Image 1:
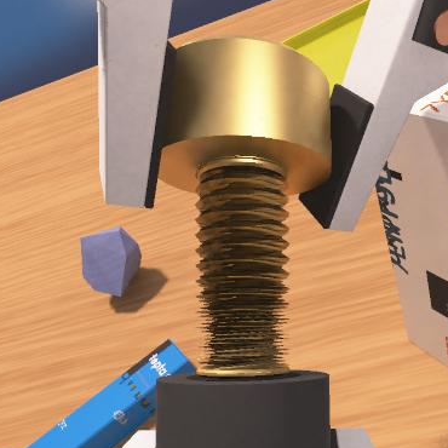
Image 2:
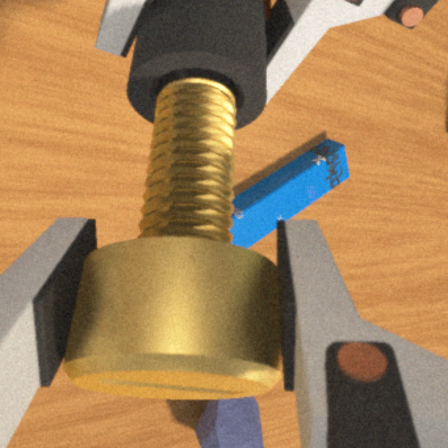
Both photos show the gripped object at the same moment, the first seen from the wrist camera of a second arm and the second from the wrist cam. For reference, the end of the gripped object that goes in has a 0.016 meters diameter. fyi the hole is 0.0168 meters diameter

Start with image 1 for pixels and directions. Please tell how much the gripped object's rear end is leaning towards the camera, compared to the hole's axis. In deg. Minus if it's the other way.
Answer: 0

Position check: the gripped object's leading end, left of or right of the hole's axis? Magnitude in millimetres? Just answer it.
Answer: left, 0.1 mm

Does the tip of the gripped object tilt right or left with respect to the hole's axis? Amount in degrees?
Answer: 0°

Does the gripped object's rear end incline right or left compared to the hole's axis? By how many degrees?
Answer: 0°

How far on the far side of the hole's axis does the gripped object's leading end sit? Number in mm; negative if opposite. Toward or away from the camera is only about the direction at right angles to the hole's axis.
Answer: 0.3

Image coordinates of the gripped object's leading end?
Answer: (244, 374)

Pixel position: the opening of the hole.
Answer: (244, 375)

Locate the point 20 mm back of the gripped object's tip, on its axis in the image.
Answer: (243, 255)

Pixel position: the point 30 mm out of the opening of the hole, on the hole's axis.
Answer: (243, 197)

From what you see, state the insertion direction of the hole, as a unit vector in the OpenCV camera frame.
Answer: [0.02, 1.00, -0.07]

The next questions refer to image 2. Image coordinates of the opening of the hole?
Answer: (197, 98)

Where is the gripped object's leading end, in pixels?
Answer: (197, 99)

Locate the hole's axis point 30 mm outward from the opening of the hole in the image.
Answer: (184, 245)

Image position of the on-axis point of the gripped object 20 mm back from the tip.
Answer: (189, 190)

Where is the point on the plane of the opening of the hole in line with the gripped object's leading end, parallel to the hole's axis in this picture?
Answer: (197, 99)

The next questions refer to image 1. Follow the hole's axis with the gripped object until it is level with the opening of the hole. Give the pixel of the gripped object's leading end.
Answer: (244, 375)
